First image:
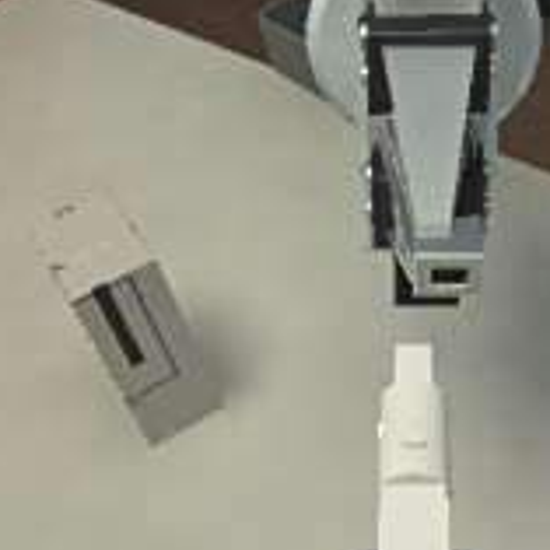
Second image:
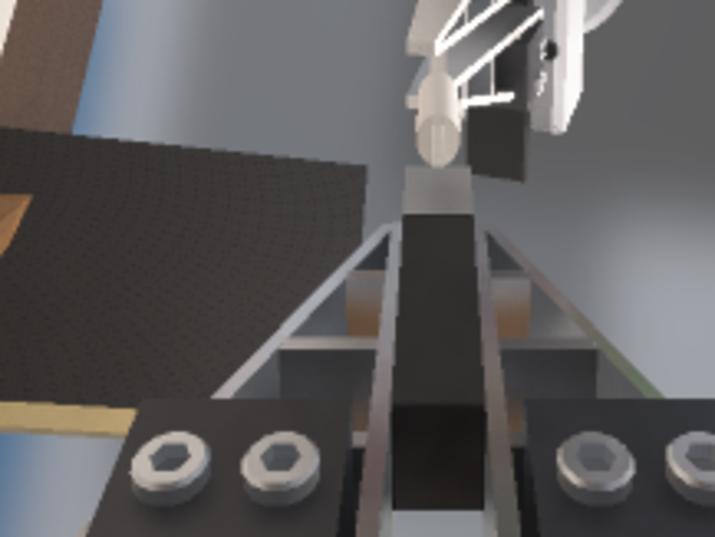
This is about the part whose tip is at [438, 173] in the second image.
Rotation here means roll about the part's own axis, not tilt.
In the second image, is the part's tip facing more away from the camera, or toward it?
toward
